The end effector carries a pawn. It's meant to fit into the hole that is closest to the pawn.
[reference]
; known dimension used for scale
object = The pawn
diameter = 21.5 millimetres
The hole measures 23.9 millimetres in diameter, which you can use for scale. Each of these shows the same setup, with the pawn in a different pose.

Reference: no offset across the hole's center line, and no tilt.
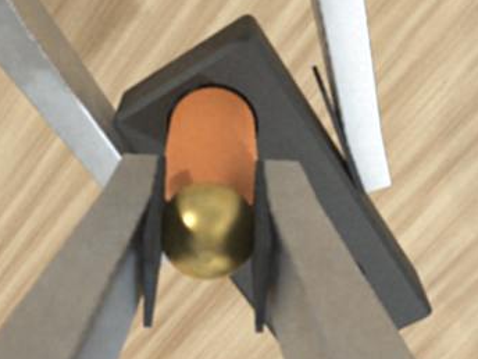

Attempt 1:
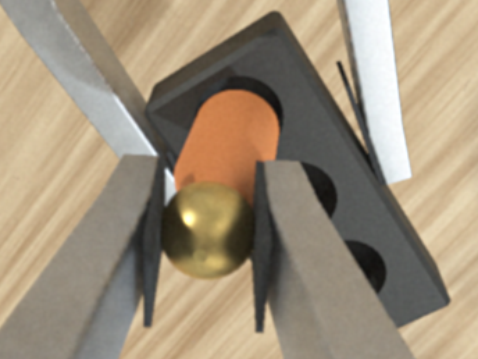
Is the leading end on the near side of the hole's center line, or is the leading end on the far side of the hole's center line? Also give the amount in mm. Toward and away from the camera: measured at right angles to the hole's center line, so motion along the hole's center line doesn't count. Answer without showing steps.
0.6 mm to the near side
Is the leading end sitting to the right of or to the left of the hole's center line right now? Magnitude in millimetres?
0.5 mm left
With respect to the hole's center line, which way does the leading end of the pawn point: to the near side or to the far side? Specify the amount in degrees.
0 degrees
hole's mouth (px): (239, 118)
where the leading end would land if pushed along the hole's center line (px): (237, 115)
